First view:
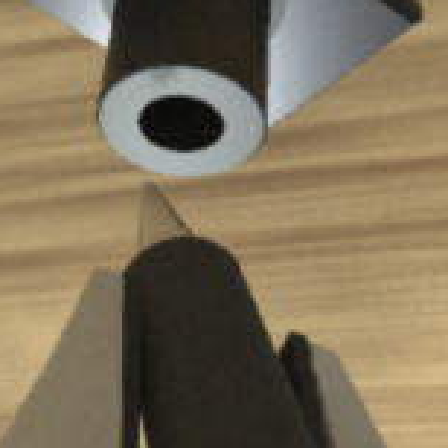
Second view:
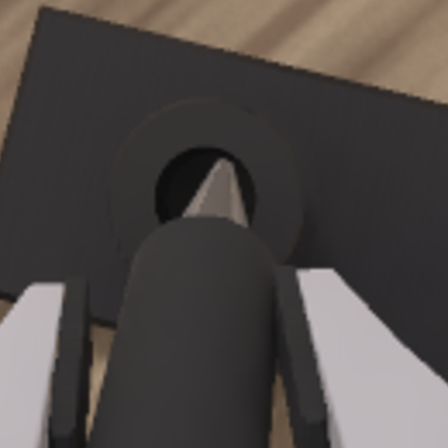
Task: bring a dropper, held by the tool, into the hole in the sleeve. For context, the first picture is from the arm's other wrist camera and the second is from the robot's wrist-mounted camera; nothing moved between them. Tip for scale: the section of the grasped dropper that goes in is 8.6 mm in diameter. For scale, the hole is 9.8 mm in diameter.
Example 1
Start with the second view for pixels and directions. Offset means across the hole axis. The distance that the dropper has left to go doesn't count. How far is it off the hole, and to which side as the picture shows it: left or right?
2.1 mm to the right

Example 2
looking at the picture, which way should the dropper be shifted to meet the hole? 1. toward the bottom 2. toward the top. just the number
1

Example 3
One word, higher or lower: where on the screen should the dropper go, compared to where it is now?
lower

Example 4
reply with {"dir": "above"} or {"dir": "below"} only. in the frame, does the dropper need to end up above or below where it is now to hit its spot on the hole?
{"dir": "below"}

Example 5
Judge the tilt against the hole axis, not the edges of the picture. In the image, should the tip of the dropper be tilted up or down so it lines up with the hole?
down

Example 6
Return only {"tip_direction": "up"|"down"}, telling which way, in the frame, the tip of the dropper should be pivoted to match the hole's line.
{"tip_direction": "down"}

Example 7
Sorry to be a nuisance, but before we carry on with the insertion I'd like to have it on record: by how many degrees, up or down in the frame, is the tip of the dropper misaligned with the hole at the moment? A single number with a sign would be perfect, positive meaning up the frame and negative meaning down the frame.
+27.4°

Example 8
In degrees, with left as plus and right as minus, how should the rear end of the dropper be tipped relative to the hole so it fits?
-2.8°

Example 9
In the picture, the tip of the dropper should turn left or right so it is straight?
left
